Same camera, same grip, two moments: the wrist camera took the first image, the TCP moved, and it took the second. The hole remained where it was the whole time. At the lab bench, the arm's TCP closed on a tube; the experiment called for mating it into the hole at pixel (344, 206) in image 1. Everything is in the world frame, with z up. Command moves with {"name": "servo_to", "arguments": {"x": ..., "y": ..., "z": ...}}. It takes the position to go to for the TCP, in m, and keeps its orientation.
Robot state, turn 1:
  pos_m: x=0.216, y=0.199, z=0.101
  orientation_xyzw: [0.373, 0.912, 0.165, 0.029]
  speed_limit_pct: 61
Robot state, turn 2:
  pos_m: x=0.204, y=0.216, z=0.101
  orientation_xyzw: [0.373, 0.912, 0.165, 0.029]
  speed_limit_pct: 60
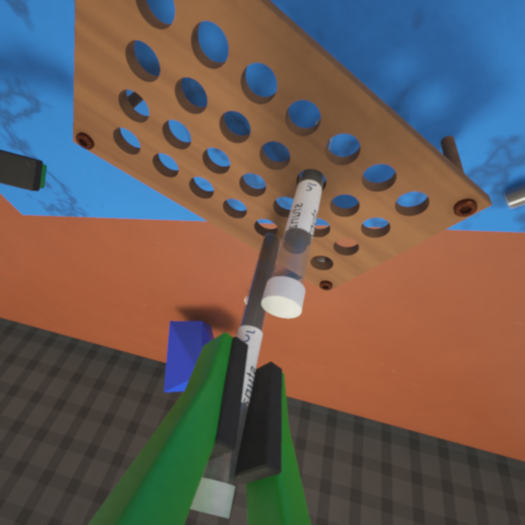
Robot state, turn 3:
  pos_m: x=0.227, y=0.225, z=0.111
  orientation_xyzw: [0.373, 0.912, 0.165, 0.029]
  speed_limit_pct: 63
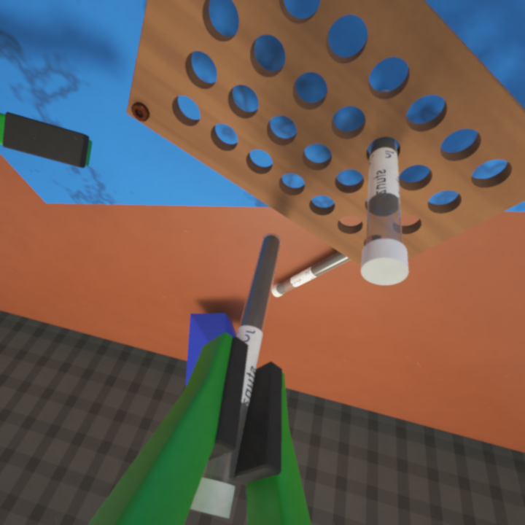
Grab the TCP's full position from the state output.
x=0.227, y=0.225, z=0.111
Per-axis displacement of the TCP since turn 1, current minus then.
x=0.011, y=0.026, z=0.010
